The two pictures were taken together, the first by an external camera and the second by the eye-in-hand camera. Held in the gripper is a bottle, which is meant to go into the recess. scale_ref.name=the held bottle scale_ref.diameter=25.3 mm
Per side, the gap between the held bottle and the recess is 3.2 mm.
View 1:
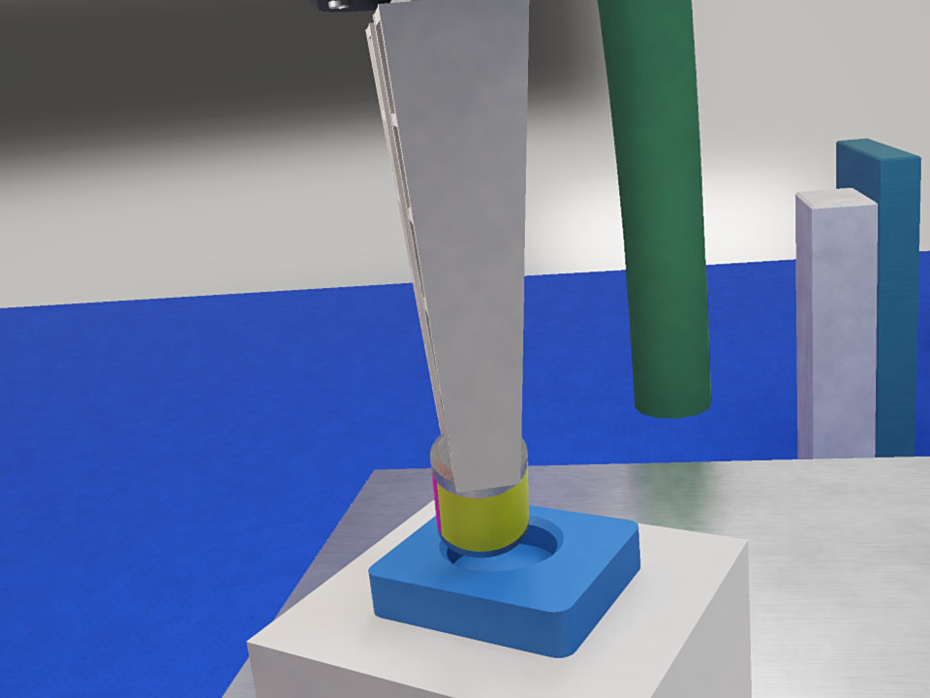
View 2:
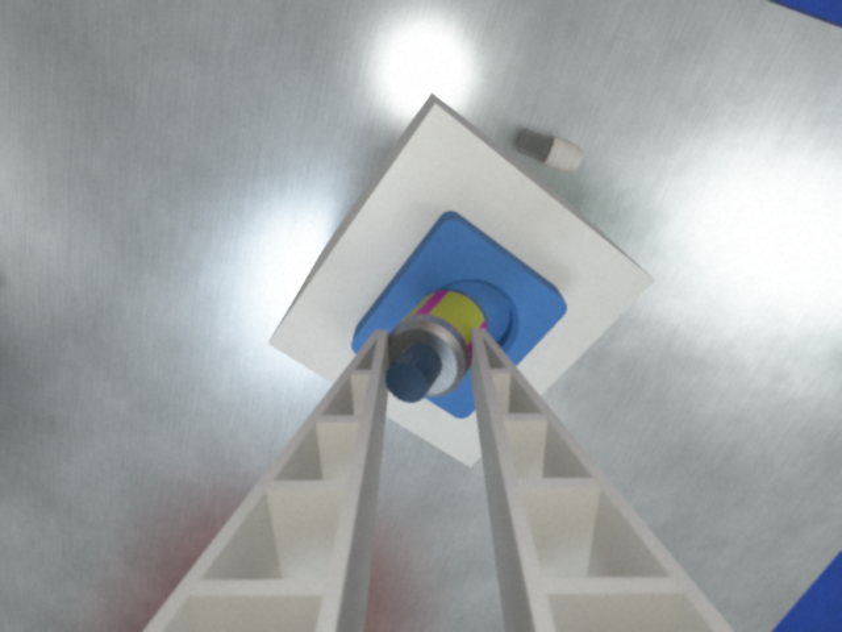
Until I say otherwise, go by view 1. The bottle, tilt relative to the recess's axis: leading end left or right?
left
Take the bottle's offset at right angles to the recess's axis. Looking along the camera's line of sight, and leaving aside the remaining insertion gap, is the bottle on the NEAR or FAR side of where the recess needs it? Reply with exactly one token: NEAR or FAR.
NEAR
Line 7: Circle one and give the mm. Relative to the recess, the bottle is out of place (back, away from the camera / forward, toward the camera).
Forward, toward the camera, 6.3 mm
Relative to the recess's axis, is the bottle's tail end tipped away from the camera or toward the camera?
toward
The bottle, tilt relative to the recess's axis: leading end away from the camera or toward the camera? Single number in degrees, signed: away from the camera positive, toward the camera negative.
+21
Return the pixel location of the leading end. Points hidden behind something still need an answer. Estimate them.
[483, 528]
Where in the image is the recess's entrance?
[501, 541]
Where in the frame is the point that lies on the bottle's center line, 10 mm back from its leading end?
[481, 502]
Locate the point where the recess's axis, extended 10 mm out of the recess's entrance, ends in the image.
[498, 508]
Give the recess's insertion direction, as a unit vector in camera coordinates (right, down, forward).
[0.10, 0.96, 0.26]
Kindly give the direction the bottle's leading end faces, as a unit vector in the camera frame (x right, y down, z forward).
[0.05, 0.81, 0.58]
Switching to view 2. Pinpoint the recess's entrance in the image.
[468, 326]
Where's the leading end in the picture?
[453, 321]
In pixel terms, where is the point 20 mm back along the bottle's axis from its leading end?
[433, 347]
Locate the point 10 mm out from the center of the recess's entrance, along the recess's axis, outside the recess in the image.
[470, 338]
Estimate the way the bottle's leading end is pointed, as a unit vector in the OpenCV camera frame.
[0.36, -0.39, 0.85]
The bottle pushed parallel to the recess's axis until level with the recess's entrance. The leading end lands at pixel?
[452, 312]
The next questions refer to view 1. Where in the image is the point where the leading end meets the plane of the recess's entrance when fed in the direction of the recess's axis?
[485, 552]
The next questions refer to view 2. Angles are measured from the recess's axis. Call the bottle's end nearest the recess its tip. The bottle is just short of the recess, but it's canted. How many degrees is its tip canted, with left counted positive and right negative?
-20°
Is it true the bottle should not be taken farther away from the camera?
No
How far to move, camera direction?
6.1 mm away from the camera.
